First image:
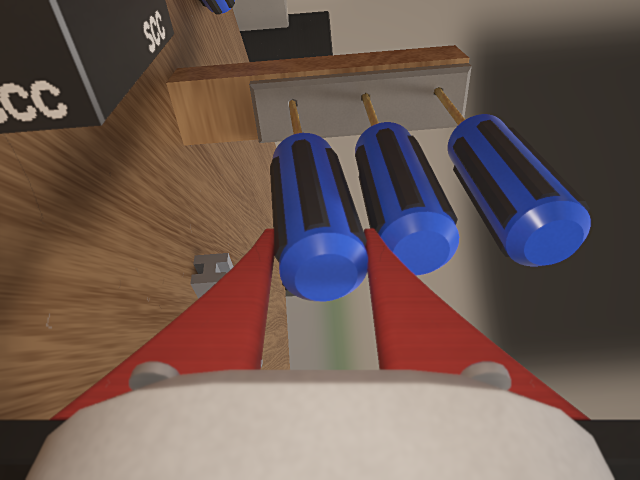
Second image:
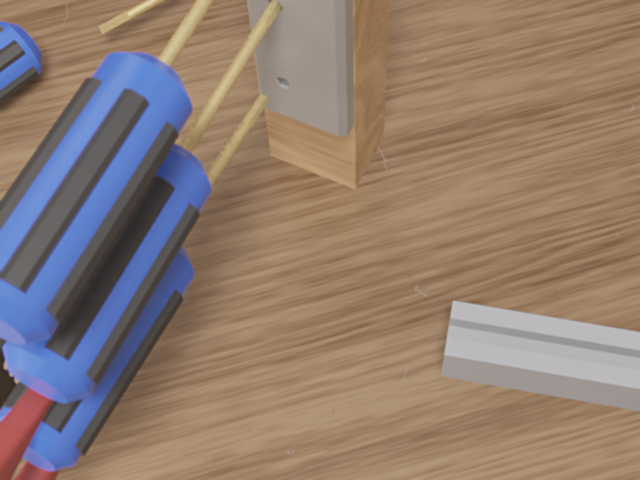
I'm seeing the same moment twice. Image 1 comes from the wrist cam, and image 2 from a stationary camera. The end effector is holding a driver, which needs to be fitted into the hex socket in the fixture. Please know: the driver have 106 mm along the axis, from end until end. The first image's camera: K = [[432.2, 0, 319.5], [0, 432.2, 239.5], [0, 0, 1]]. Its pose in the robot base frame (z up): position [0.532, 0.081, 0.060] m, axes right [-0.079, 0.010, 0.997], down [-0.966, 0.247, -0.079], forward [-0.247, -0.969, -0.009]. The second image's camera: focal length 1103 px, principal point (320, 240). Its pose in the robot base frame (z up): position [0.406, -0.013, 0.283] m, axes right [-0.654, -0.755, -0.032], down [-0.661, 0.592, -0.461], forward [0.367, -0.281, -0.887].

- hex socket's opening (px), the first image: (292, 103)
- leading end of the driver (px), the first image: (292, 103)
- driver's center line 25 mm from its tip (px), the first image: (296, 127)
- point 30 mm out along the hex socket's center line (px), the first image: (292, 133)
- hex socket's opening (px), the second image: (283, 82)
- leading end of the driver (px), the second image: (264, 97)
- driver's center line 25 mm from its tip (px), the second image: (216, 169)
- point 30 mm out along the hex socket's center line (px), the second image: (228, 174)
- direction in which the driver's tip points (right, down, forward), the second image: [0.44, -0.76, 0.47]
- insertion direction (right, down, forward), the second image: [0.43, -0.81, 0.40]
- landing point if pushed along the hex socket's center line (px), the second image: (274, 79)
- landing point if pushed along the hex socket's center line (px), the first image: (292, 98)
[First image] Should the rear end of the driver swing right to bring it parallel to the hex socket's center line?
no
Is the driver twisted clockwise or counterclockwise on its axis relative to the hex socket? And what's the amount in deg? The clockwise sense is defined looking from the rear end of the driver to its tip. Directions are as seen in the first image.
Unclear from this view: probably between 9° clockwise and 23° counterclockwise. A closer look or another angle would help.
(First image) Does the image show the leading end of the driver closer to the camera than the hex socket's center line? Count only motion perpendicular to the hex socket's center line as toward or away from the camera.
yes
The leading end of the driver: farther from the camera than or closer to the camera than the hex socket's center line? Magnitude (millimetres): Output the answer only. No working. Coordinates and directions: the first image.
2.4 mm closer
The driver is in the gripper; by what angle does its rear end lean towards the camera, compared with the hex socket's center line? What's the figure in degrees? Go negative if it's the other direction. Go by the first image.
1
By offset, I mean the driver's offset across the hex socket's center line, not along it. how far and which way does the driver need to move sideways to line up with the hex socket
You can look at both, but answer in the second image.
2.2 mm right
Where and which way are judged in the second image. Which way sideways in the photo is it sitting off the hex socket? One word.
left
